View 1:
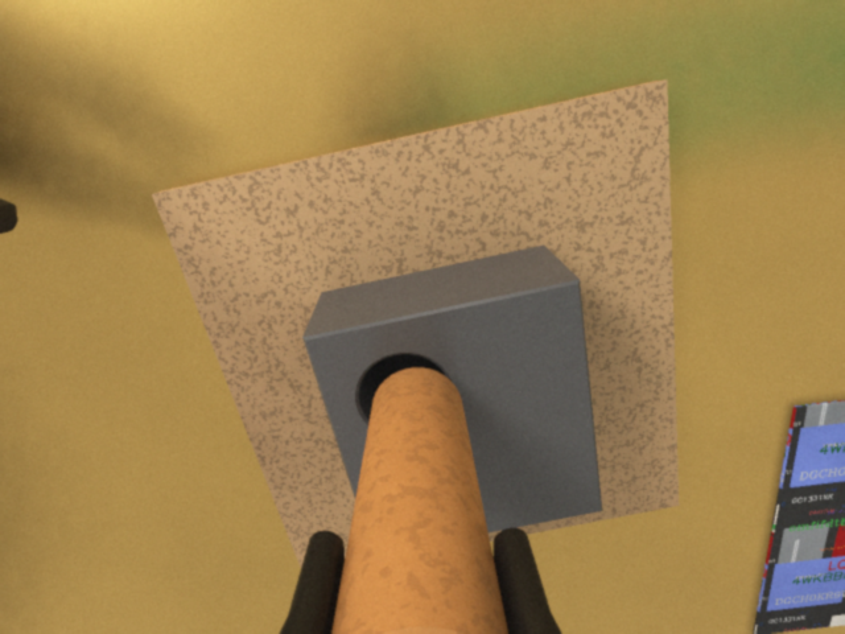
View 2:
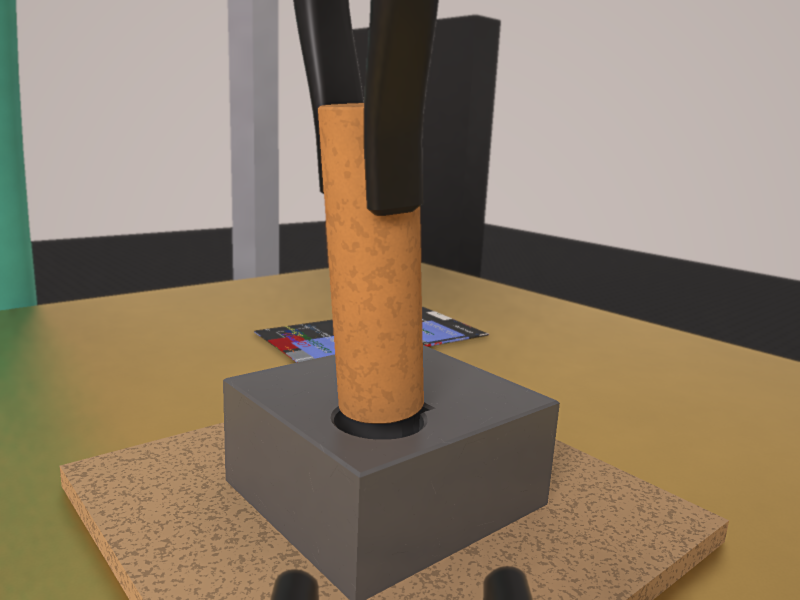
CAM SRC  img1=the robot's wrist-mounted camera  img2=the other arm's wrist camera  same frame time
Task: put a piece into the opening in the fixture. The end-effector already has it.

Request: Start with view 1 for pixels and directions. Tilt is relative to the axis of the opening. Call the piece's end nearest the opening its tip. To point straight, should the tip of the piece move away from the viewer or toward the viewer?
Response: toward

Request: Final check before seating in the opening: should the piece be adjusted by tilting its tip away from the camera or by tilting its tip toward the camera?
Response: It should be adjusted by tilting its tip 5.9° toward the camera.

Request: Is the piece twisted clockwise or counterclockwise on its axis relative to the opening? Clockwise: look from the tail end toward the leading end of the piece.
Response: Counterclockwise

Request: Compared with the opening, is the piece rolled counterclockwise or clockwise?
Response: Counterclockwise

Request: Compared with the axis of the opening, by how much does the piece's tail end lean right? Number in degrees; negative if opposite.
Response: -1.4

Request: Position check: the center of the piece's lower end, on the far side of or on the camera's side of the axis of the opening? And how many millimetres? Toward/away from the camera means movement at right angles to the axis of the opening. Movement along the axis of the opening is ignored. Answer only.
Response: 2.5 mm to the far side
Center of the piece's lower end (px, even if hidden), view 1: [417, 409]
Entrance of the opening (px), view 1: [405, 397]
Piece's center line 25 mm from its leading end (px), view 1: [417, 453]
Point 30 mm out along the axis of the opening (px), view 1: [406, 460]
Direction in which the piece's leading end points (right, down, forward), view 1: [-0.01, -0.28, 0.96]
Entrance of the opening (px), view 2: [379, 417]
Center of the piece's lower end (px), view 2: [381, 403]
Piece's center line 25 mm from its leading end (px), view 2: [378, 329]
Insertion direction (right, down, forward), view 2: [-0.05, 0.96, 0.26]
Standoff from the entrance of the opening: 2.7 mm
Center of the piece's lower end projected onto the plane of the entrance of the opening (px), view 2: [381, 411]
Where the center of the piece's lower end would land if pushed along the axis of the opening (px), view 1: [417, 404]

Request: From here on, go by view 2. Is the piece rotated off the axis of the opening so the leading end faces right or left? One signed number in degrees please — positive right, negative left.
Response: 4.5

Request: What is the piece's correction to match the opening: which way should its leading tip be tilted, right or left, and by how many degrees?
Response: Left, 4.5 degrees
